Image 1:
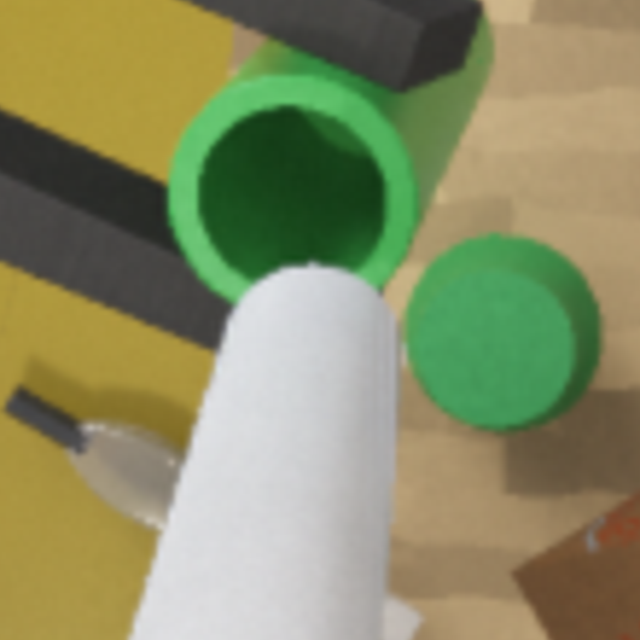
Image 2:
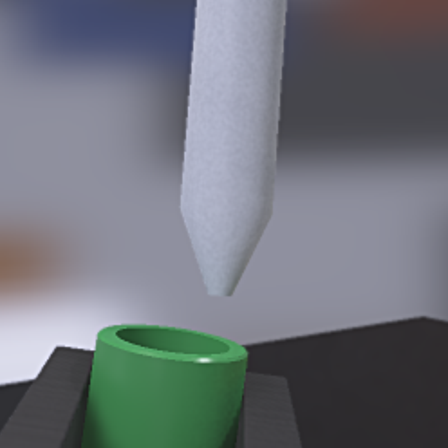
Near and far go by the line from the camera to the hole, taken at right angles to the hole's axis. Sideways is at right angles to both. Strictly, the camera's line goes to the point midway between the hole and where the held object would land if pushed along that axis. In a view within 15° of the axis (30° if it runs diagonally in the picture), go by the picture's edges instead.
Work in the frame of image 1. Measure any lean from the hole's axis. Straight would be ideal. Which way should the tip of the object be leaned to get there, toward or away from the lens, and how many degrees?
Toward the lens, 4°
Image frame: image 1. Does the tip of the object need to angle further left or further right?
Further right
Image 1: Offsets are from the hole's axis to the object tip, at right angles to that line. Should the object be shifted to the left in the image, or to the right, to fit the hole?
It should be shifted to the left.
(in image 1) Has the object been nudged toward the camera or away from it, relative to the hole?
Away from it
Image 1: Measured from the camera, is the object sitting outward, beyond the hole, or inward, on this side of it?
Outward
